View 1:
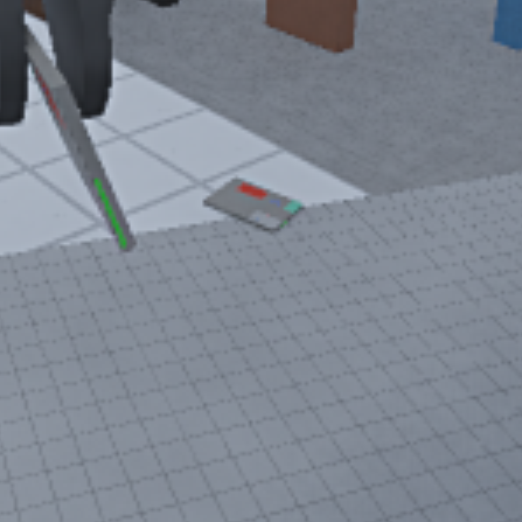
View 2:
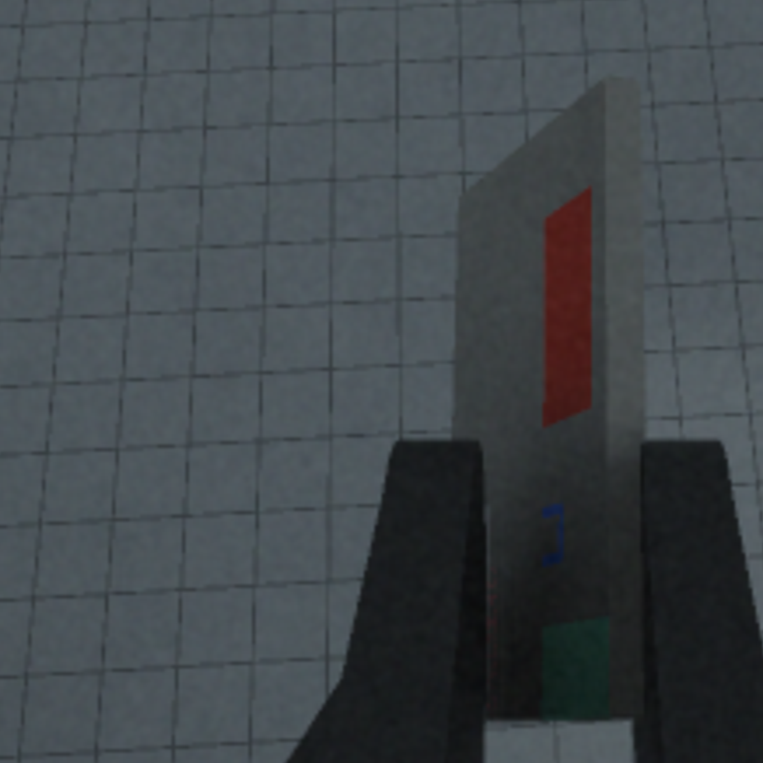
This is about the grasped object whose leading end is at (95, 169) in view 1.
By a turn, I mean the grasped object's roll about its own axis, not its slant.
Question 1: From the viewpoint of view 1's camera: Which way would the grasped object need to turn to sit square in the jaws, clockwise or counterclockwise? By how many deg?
Clockwise, 22.4 degrees

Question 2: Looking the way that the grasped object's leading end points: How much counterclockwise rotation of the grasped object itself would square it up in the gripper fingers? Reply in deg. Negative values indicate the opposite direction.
22.4

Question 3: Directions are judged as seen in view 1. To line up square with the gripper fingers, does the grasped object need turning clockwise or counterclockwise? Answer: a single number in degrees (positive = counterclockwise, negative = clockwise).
-22.4
